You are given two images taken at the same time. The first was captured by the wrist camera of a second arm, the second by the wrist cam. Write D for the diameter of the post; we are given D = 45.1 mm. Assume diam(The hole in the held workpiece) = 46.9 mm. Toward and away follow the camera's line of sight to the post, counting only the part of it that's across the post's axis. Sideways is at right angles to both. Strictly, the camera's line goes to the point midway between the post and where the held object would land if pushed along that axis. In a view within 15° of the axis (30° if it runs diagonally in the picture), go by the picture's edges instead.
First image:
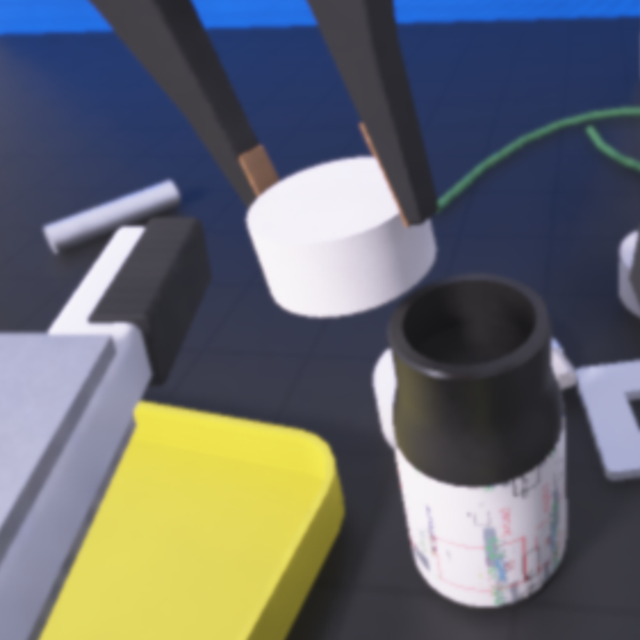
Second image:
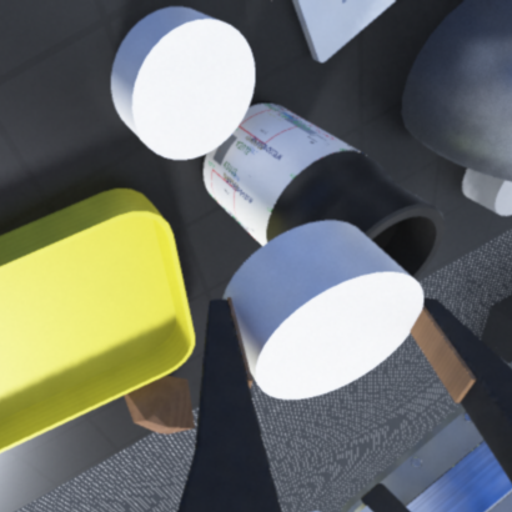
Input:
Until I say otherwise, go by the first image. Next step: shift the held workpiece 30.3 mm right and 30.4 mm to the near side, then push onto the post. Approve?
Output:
Not yet. Swing the held workpiece's rear end 5° right, pivoting on its leading end. Then make that move, and guide it straight on.
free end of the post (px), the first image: [469, 319]
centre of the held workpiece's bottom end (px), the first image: [354, 264]
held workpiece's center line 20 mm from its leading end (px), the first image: [338, 207]
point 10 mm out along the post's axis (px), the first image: [466, 289]
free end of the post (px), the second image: [389, 263]
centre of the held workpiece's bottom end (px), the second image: [294, 287]
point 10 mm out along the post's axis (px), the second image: [412, 280]
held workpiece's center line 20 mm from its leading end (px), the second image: [331, 333]
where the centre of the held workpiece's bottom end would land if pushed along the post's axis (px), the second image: [288, 281]
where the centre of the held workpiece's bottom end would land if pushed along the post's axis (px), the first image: [356, 274]

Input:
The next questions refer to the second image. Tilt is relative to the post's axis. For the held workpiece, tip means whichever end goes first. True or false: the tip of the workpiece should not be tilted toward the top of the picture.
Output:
True

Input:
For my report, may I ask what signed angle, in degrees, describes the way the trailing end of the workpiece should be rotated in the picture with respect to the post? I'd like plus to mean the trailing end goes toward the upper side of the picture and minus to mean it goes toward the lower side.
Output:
+4°

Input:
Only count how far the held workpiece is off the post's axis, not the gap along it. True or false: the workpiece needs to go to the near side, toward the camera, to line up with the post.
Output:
False
